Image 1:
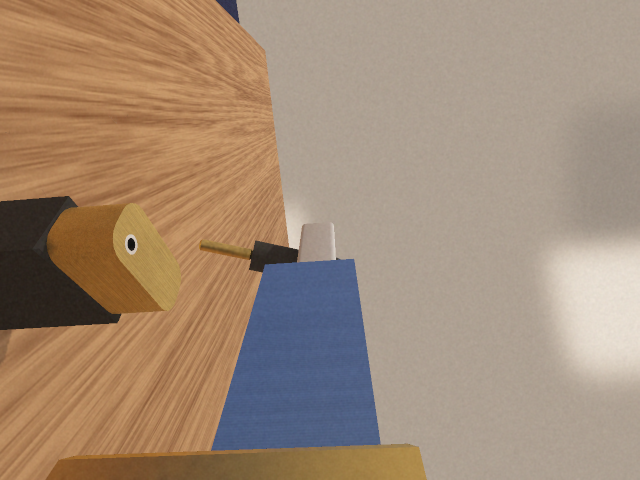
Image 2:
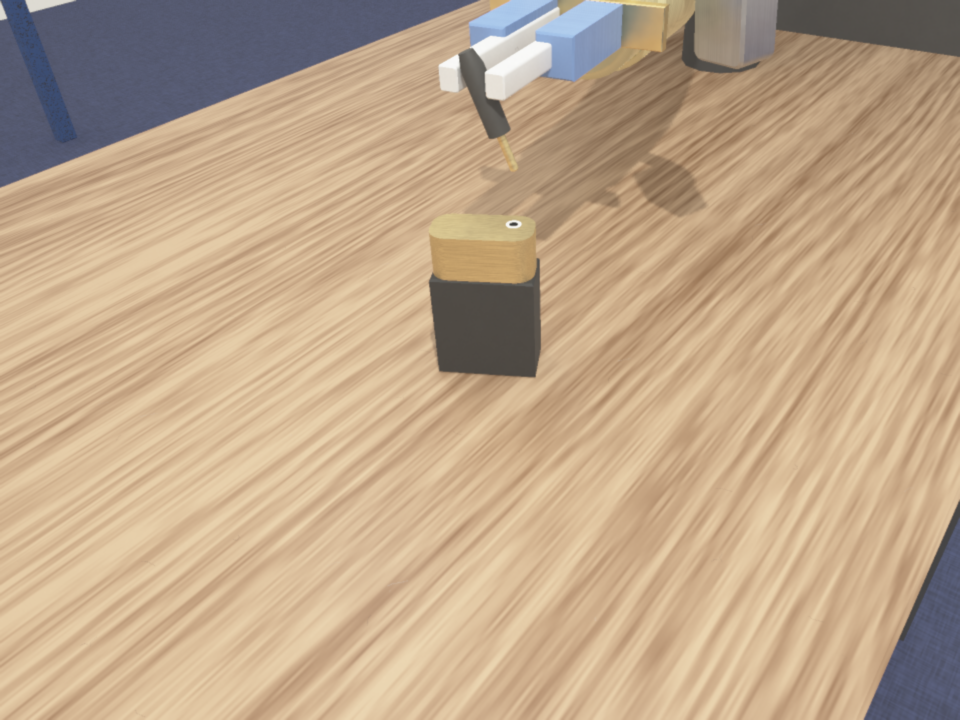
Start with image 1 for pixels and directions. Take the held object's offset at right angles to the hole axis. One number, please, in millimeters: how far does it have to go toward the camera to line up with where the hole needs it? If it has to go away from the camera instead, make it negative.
-3 mm

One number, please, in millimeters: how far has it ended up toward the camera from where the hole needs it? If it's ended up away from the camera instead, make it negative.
+3 mm

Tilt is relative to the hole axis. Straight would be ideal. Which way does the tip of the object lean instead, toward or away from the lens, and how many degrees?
Toward the lens, 13°

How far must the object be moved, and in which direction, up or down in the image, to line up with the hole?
2 mm up

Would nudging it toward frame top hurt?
No

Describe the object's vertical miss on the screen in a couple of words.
Too far down

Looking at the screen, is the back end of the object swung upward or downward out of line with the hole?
downward

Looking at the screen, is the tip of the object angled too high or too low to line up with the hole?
Too high

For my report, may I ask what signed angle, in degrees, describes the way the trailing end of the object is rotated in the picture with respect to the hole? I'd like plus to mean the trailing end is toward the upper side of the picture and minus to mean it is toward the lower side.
-16°
